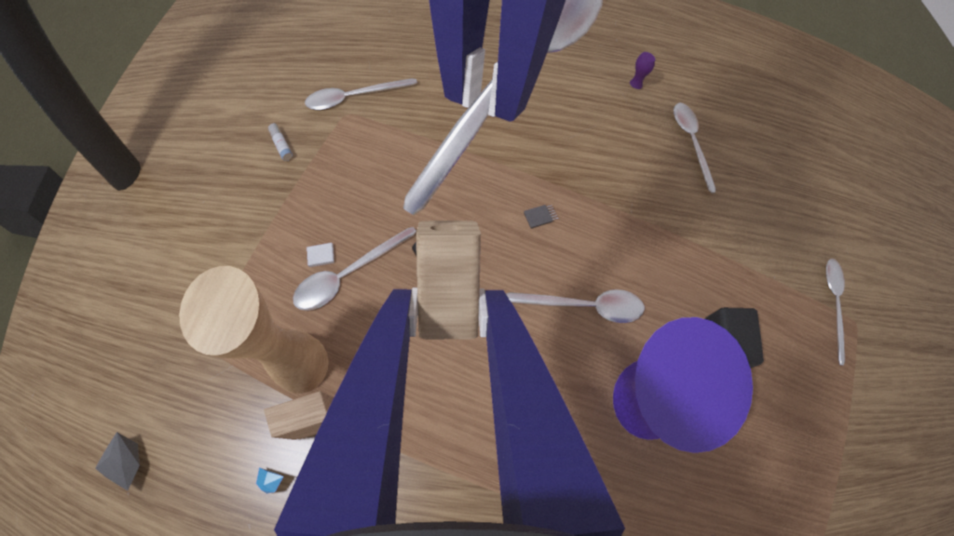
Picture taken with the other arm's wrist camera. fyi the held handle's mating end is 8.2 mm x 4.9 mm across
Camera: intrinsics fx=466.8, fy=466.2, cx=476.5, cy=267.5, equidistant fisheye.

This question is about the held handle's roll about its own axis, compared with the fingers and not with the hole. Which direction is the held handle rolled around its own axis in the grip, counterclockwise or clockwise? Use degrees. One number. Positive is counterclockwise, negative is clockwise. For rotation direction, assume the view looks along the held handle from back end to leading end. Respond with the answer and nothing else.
27
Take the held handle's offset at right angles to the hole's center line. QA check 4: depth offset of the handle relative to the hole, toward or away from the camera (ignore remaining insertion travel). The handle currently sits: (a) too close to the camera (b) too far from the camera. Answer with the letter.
a
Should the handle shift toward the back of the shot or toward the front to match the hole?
Toward the back
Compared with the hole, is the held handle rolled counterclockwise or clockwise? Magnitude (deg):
0°
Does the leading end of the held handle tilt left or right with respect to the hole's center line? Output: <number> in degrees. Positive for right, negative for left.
-34
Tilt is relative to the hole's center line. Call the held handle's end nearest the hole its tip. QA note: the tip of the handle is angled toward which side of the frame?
Left
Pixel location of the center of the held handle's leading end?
(408, 211)
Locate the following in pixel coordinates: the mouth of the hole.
(446, 227)
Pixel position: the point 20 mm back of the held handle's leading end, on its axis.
(440, 165)
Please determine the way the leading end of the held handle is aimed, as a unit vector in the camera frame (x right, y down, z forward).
[-0.58, 0.78, 0.23]
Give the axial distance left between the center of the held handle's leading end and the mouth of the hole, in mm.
7
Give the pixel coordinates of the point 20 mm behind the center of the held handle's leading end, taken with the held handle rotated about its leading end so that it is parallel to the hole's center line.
(408, 156)
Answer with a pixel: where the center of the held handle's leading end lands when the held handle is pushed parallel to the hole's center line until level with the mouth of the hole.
(409, 230)
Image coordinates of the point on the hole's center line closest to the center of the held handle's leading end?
(446, 208)
